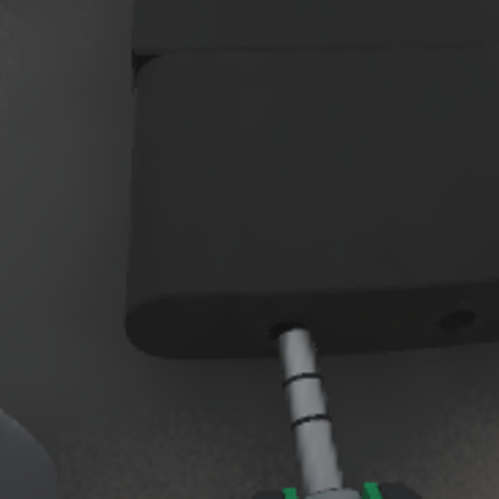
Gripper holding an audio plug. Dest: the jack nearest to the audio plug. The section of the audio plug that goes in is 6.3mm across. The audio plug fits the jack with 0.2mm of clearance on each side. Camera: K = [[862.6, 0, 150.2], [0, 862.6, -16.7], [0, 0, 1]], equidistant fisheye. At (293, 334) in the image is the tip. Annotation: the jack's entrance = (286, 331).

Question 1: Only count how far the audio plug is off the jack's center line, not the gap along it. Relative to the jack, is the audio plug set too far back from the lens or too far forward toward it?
Too far forward toward the lens, 3.7 mm.

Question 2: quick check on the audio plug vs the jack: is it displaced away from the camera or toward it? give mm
toward the camera, 3.7 mm

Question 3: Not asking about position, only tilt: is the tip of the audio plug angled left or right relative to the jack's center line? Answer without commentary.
Left

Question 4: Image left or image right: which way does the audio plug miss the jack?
Image right

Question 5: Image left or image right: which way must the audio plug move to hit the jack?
Image left
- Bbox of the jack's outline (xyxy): [266, 321, 306, 341]
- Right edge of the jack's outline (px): (306, 329)
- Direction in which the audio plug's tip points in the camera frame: [-0.07, -0.60, 0.80]
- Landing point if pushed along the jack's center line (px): (291, 320)
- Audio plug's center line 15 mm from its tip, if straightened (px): (300, 415)
